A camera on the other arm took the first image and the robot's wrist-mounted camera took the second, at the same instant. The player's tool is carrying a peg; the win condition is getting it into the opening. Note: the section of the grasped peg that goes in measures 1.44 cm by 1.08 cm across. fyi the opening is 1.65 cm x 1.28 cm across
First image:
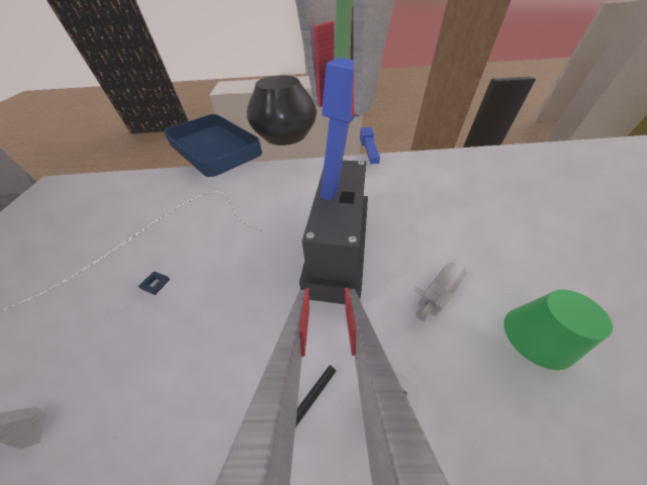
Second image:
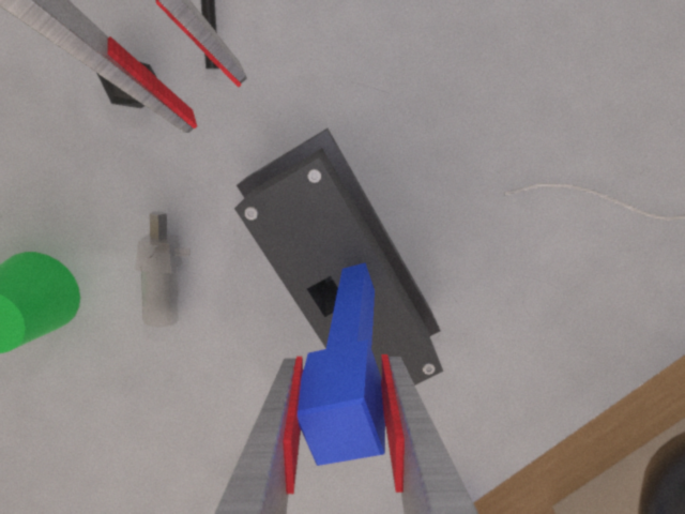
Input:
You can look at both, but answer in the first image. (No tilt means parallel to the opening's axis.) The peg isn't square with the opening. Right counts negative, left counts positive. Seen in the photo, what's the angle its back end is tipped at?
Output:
-8°
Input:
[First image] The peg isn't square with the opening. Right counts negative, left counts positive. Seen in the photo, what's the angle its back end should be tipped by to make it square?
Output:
8°
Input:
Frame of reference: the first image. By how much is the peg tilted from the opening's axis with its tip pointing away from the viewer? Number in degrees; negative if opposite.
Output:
-2
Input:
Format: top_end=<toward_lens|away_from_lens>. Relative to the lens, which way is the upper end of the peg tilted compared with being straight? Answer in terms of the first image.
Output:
top_end=away_from_lens
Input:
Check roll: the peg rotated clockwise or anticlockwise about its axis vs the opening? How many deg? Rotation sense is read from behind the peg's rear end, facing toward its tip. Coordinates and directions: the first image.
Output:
12 degrees clockwise
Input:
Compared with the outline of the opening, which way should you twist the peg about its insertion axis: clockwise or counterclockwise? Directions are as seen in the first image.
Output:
Twist it counterclockwise.
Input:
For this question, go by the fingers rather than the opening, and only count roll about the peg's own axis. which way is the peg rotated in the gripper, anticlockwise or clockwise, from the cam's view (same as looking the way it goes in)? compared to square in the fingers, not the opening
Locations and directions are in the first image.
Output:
anticlockwise
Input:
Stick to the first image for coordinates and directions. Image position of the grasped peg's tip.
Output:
[328, 195]
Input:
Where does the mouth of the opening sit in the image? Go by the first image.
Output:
[347, 197]
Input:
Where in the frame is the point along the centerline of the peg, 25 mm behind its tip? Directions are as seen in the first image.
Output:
[332, 170]
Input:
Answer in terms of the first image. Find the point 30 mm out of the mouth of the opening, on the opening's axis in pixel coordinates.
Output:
[348, 167]
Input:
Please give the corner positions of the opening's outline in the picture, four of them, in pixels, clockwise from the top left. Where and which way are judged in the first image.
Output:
[341, 191], [355, 192], [353, 204], [338, 202]
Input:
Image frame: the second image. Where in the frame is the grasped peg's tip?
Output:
[358, 279]
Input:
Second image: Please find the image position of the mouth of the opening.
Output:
[327, 296]
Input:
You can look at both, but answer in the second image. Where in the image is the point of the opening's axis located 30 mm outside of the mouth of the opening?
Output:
[326, 324]
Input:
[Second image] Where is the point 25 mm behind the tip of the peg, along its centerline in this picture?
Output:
[355, 306]
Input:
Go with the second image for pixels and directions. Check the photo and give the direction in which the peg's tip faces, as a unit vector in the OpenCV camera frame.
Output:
[0.10, -0.41, 0.91]
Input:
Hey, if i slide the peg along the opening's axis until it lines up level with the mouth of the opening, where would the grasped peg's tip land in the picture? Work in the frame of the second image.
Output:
[358, 278]
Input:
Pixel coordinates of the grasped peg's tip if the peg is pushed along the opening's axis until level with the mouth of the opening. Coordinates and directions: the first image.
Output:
[328, 196]
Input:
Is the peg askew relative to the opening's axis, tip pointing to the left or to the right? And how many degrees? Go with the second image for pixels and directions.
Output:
6 degrees right
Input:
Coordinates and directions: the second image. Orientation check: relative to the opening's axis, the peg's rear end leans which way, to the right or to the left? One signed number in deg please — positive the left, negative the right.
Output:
6
